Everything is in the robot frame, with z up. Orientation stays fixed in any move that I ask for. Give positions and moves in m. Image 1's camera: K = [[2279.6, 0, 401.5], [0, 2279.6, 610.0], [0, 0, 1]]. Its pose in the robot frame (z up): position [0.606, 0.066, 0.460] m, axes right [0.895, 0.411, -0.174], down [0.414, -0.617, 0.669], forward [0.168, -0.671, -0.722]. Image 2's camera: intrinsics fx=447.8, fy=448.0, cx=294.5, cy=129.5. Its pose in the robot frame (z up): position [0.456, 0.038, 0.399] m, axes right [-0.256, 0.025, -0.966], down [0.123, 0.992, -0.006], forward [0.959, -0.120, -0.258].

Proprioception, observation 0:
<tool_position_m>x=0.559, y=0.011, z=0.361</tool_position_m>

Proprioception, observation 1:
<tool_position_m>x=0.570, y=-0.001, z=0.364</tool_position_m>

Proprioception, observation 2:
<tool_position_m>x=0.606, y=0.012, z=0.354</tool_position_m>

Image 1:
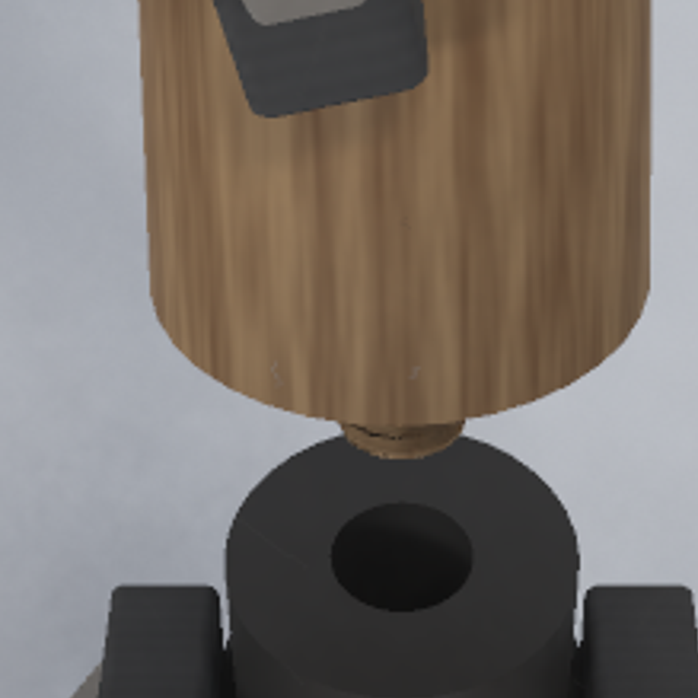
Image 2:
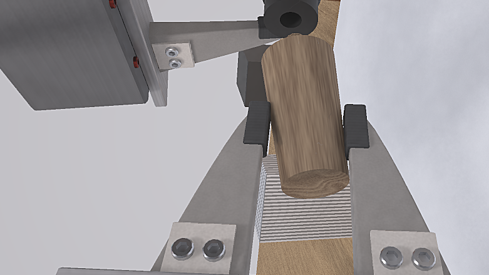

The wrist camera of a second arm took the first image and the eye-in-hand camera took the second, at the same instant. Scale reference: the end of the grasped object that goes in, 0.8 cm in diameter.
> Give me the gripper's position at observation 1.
x=0.570, y=-0.001, z=0.364
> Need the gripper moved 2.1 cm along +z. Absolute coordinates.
x=0.606, y=0.012, z=0.375
